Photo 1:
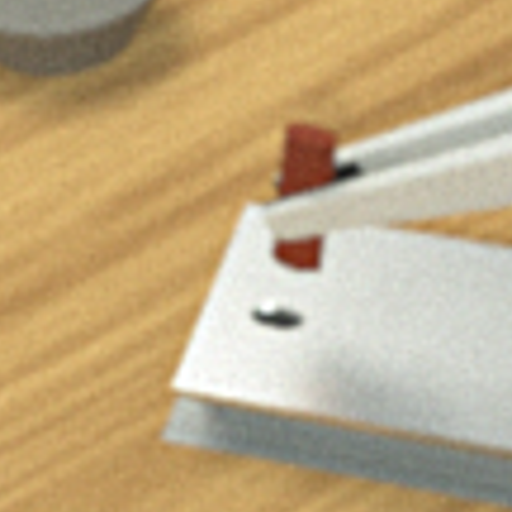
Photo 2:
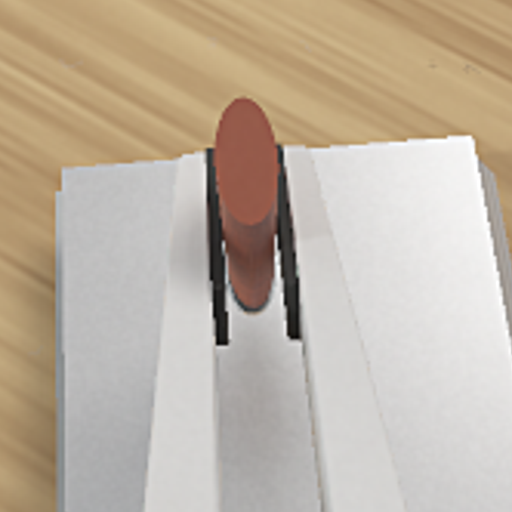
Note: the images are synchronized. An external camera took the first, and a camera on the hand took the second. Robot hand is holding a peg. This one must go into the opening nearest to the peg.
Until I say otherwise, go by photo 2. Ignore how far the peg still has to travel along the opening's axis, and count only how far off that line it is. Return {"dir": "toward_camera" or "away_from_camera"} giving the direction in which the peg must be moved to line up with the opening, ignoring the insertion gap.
{"dir": "away_from_camera"}
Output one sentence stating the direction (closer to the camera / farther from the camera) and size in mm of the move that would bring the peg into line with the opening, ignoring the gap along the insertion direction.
Move it 5.0 mm farther from the camera.
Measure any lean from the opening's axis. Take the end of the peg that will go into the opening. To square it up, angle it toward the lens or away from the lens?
Toward the lens
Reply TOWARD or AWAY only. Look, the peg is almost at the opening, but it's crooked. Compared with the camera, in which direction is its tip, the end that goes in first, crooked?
AWAY
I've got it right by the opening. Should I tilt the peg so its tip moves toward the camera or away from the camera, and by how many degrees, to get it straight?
Tip toward the camera, 8.3°
